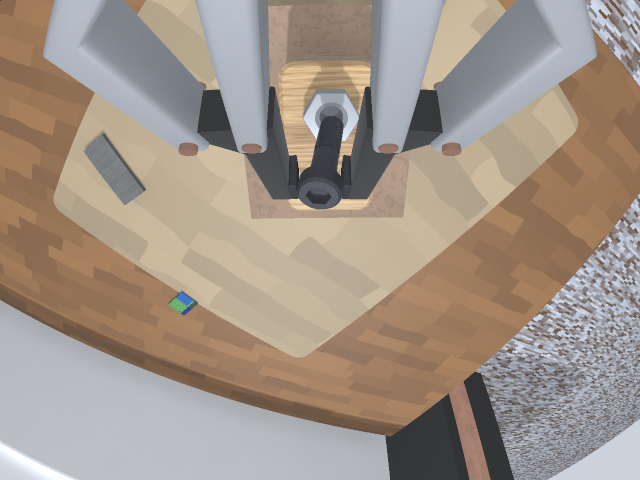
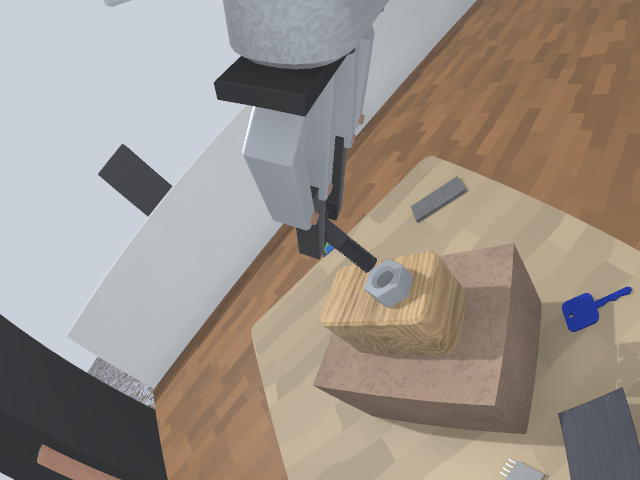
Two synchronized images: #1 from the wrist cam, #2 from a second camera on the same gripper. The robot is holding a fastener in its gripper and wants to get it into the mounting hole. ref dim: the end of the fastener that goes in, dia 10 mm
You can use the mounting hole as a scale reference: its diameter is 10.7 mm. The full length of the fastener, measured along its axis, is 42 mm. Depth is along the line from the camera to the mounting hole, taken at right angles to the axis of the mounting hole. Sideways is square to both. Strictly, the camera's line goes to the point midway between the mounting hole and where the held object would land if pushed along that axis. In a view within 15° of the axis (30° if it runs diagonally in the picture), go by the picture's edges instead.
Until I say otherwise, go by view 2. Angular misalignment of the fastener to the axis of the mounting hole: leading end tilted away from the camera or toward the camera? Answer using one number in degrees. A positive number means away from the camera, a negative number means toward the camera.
-20
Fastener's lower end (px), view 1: (332, 124)
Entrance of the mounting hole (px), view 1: (331, 118)
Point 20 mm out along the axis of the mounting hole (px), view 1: (332, 130)
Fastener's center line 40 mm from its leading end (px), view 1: (319, 191)
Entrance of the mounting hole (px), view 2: (382, 277)
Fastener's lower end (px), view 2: (371, 265)
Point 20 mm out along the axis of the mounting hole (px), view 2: (361, 256)
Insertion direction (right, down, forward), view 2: [0.64, 0.59, 0.48]
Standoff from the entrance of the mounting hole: 11 mm
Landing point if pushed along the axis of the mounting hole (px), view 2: (382, 277)
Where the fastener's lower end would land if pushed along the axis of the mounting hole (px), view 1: (331, 118)
